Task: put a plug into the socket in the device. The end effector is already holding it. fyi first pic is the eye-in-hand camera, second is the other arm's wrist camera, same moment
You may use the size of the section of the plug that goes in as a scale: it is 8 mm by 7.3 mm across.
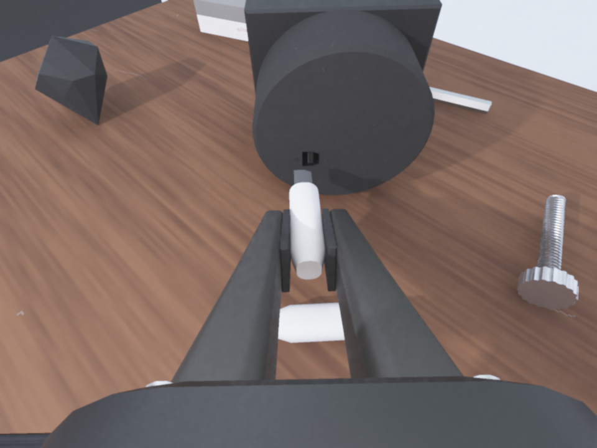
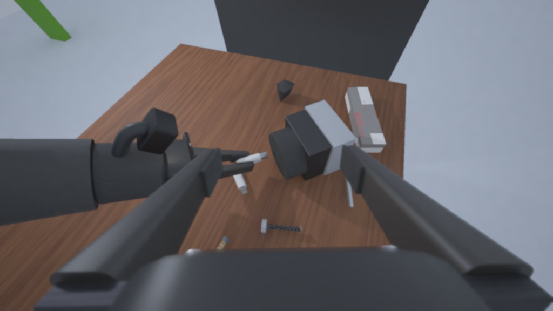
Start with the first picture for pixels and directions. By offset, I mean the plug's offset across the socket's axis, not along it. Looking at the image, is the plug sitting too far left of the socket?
Yes
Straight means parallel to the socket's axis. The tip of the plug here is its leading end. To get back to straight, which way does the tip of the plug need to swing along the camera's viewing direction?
Toward the camera
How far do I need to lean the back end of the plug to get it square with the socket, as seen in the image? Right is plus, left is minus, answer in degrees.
-2°
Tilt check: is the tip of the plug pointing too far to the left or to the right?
left
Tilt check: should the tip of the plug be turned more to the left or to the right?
right
